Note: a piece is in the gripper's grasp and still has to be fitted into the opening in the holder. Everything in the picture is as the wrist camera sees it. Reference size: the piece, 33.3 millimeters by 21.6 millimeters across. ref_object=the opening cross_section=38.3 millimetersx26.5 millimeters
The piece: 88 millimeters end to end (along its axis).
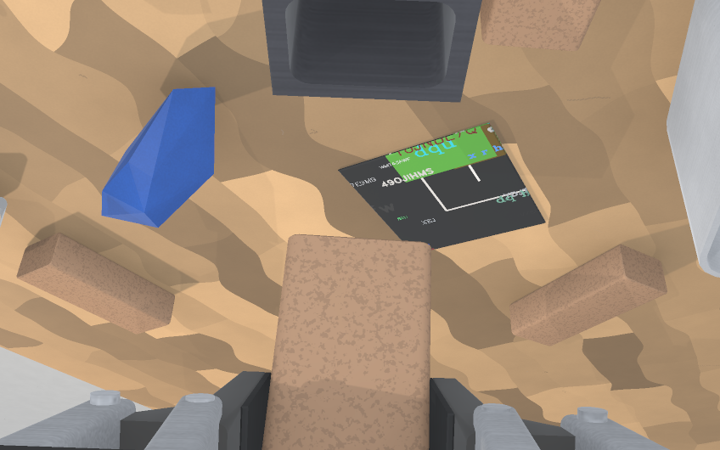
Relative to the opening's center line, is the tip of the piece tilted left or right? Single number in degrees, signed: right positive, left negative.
1.4
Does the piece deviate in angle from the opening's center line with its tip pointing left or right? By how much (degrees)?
1.4 degrees right
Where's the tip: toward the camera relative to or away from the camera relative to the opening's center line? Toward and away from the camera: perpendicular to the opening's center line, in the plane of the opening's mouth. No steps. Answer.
Away
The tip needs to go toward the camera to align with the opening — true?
Yes
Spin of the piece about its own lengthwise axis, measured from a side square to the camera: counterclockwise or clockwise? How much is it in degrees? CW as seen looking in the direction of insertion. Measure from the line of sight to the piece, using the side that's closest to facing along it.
0.6 degrees counterclockwise
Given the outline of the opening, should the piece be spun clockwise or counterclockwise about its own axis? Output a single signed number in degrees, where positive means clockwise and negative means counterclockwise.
0.0
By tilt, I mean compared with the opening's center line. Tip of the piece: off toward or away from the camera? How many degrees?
Toward, 1.9°
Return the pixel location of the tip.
(358, 259)
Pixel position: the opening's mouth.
(368, 45)
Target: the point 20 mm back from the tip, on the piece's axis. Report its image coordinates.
(353, 335)
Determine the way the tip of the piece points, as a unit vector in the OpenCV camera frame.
[0.07, -0.87, 0.48]
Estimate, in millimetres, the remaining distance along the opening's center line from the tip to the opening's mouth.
40 mm
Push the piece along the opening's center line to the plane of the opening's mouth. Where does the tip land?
(364, 131)
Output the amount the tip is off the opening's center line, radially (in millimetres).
31
